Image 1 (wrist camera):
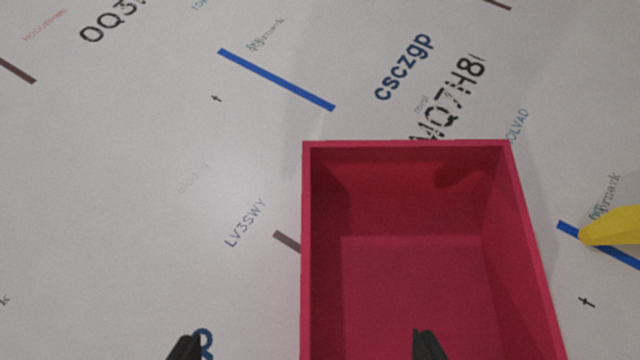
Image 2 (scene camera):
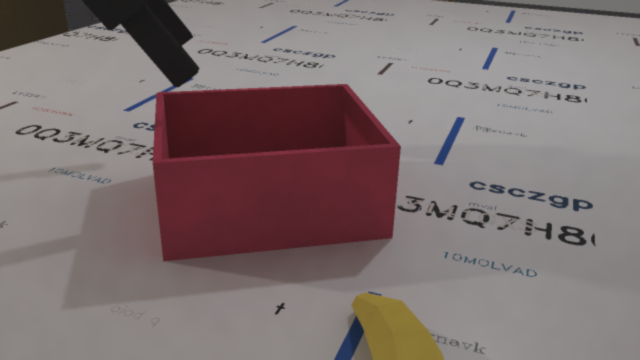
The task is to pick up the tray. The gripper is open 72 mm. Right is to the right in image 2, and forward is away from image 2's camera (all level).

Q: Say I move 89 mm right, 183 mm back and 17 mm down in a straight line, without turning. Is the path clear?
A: Yes
